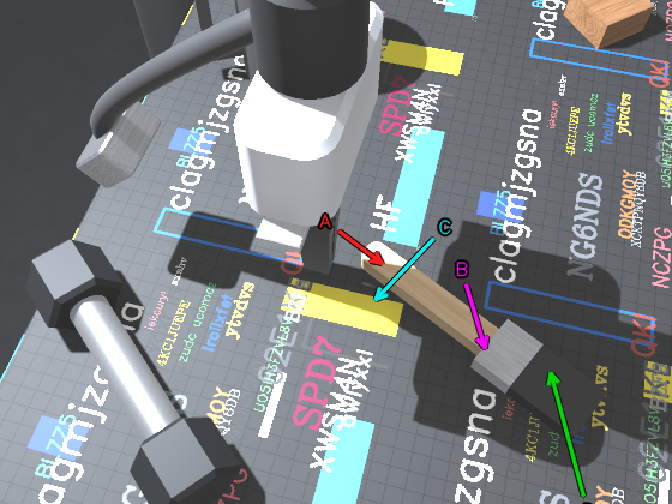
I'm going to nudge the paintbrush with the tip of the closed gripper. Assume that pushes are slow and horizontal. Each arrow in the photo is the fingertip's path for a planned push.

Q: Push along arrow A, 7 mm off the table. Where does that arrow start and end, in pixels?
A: From (339, 231) to (381, 262)

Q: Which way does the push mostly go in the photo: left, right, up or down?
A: right

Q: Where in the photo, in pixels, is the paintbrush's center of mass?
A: (486, 341)

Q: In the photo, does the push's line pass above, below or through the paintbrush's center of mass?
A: Through it

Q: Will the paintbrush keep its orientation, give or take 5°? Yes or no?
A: Yes
